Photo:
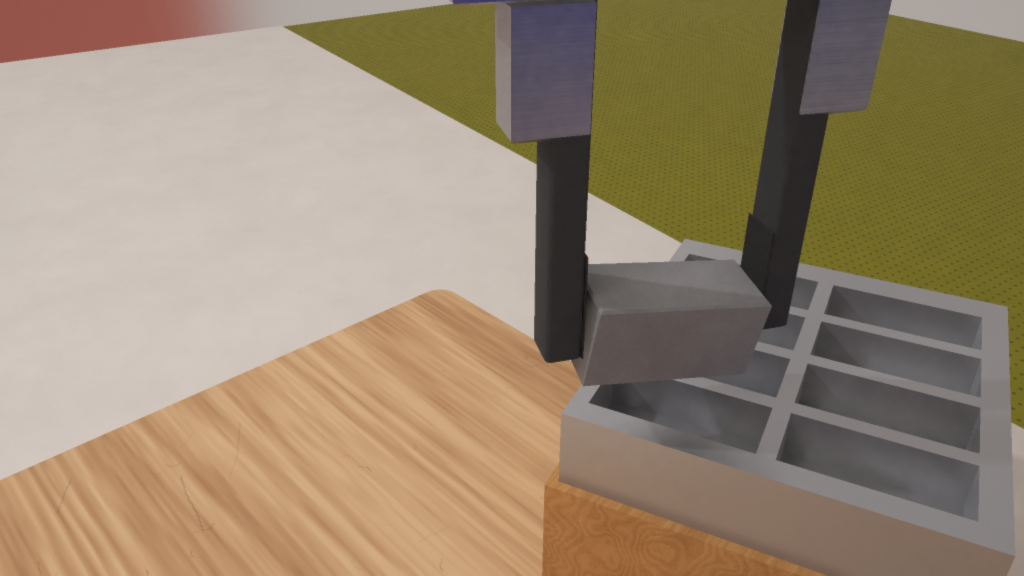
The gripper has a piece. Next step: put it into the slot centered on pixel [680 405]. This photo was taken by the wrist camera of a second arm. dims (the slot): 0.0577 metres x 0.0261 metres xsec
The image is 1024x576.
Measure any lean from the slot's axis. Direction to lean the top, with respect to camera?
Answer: Away from the camera.
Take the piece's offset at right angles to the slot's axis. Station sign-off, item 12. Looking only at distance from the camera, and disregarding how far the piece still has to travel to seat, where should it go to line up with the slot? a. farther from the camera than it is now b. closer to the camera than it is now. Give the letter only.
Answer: a
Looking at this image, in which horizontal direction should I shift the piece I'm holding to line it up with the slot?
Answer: To the right.
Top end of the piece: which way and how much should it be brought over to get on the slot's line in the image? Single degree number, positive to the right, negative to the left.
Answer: -9°
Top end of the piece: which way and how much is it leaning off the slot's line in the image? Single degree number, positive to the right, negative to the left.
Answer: 9°
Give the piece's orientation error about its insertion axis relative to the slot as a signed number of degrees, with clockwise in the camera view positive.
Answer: -42°
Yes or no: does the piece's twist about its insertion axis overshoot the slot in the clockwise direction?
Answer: No
